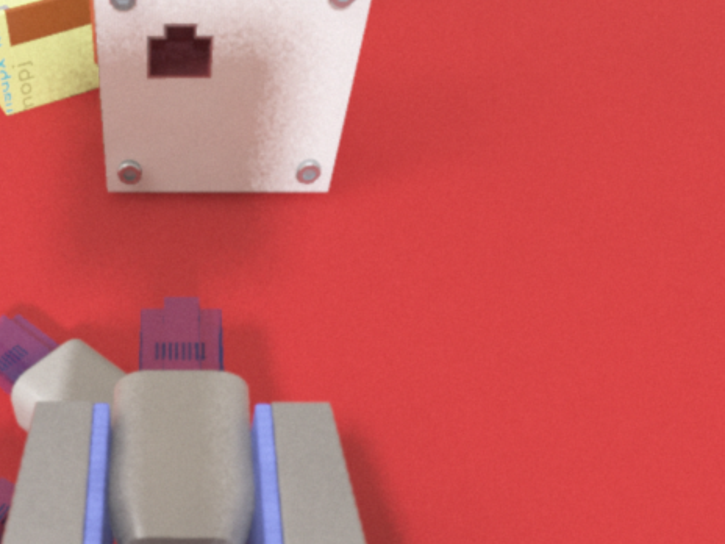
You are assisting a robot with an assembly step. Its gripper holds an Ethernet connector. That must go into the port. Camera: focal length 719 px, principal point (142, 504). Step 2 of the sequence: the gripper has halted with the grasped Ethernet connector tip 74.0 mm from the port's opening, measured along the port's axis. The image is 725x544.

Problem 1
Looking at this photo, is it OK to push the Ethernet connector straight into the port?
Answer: Yes. It's lined up and straight, so slide it straight in.
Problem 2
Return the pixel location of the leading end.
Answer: (180, 324)
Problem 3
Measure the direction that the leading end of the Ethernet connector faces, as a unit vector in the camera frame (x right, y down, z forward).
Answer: [0.03, -0.86, 0.52]
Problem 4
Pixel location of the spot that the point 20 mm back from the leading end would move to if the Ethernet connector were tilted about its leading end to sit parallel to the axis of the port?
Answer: (180, 432)
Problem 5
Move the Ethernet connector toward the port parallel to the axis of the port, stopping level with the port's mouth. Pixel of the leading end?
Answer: (180, 56)
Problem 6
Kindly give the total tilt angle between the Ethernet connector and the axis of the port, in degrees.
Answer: 0
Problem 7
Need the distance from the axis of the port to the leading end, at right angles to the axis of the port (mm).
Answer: 0.2
